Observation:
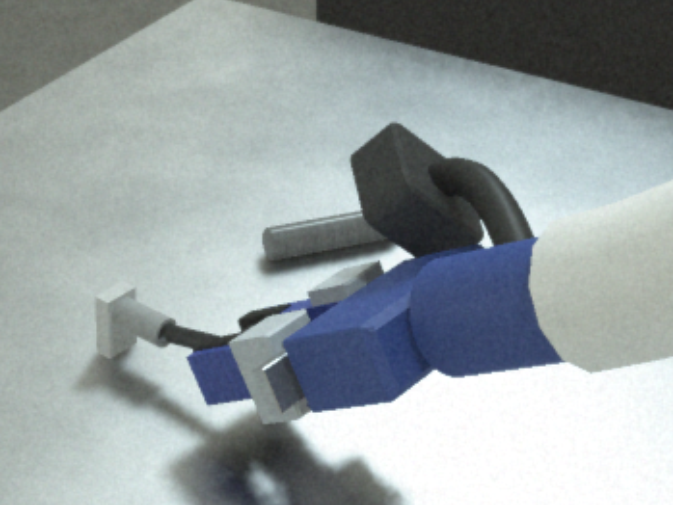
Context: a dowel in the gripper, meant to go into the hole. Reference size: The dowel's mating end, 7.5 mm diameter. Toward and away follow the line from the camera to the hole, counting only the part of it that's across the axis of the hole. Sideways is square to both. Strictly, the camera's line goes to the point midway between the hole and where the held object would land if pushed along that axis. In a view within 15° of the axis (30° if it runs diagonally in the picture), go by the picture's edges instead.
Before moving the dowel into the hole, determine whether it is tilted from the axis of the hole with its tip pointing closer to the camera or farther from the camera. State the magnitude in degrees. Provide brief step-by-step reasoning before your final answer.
If it were straight, the dowel would be seen about 55° from end-on
It's seen about 51° from end-on
Its rear end leans 55 - 51 = 4° closer to the camera, so its tip points farther from the camera
Final answer: 4° farther

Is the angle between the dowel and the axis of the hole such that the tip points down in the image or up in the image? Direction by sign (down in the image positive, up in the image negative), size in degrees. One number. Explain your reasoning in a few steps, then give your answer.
Tip at [171, 333]
10 mm back along its center line: [190, 338]
If it were straight, that would be at [190, 343]
The difference has a component of 4.3 px up in the image
At about 2.59 px/mm, that's 4.3 / 2.59 = 1.7 mm
Its rear end leans asin(1.7 / 10) = 10° that way, so its tip points down in the image
Final answer: 10

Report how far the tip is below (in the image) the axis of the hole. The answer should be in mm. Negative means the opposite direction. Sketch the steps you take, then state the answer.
Tip at [171, 333], hole at [166, 333]
Gap along the axis ≈ 2.2 mm
Pushed straight in, it lands at [167, 331]
Its miss has a component of 1.7 px up in the image
Scale that way ≈ 2.56 px/mm
Offset = 1.7 / 2.56 = 0.7 mm
Final answer: -0.7
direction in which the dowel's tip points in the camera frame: [-0.81, -0.13, 0.57]
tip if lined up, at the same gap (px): [170, 335]
